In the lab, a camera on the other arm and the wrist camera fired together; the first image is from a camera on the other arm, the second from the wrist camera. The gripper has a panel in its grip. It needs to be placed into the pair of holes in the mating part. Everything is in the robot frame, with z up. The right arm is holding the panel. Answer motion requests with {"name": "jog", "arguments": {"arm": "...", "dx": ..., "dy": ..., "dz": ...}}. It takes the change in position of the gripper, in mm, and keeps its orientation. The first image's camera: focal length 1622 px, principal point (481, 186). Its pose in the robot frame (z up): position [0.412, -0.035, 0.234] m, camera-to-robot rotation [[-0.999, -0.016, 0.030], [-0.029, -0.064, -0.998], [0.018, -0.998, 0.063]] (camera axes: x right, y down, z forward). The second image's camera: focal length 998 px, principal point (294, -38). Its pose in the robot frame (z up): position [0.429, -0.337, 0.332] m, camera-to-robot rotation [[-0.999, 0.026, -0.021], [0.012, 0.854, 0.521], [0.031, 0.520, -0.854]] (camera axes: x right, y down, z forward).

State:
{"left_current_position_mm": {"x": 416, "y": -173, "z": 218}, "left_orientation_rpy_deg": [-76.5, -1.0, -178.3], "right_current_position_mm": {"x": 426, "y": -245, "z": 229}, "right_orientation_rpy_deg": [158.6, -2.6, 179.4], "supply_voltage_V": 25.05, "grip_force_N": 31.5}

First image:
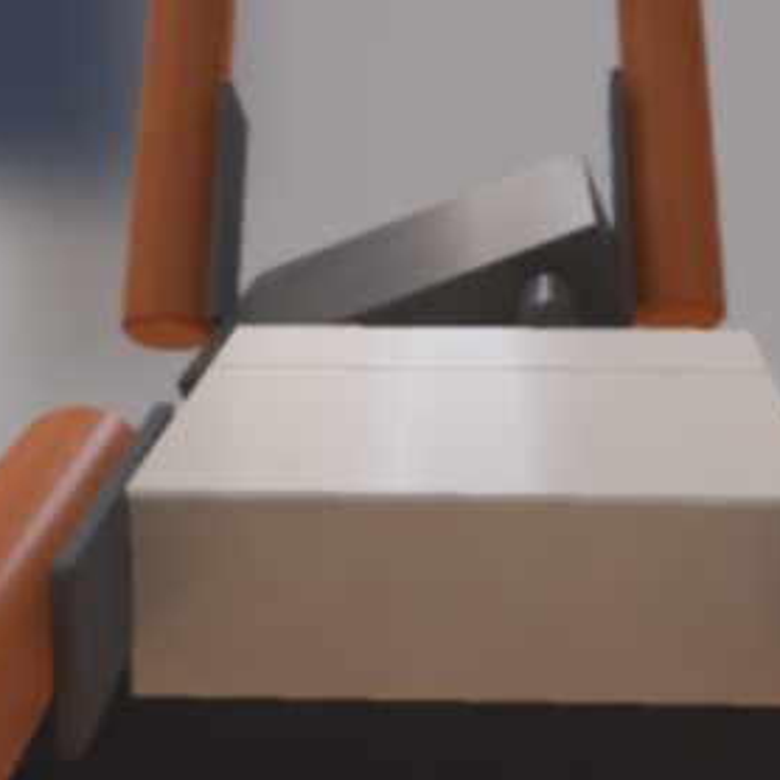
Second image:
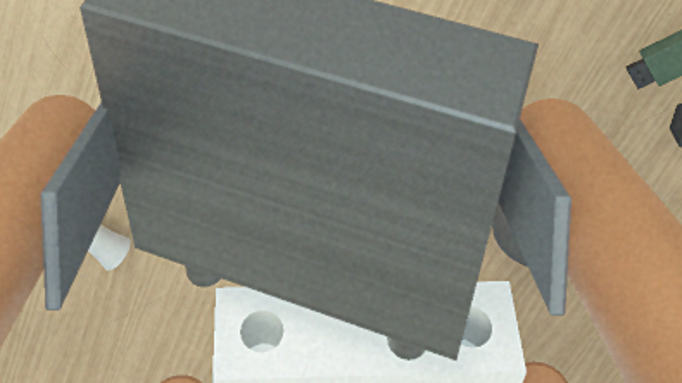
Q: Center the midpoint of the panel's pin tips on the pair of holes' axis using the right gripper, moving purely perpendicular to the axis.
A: {"name": "jog", "arguments": {"arm": "right", "dx": -10, "dy": 0, "dz": 1}}
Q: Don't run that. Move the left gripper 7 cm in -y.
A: {"name": "jog", "arguments": {"arm": "left", "dx": 0, "dy": -70, "dz": 0}}
